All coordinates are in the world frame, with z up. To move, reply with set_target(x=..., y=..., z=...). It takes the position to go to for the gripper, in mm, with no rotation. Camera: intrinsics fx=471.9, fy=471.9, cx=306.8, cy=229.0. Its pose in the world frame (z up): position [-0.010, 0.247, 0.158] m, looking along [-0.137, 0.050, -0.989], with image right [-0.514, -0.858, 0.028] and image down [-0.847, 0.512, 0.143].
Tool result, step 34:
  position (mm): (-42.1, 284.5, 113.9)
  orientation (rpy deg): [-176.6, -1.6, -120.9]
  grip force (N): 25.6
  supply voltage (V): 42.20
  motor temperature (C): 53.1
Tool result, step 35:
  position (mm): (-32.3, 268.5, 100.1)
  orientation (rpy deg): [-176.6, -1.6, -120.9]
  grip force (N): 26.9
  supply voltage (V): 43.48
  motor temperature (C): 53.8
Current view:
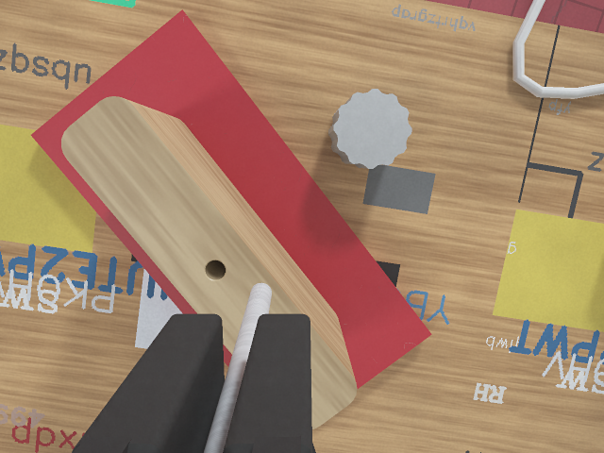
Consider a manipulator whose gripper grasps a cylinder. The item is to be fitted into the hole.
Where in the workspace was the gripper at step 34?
(-42.1, 284.5, 113.9)

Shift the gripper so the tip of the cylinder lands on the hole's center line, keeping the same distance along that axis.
set_target(x=-24.7, y=276.9, z=100.1)

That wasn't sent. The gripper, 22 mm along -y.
set_target(x=-32.3, y=246.5, z=100.1)

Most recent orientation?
[-176.6, -1.6, -120.9]
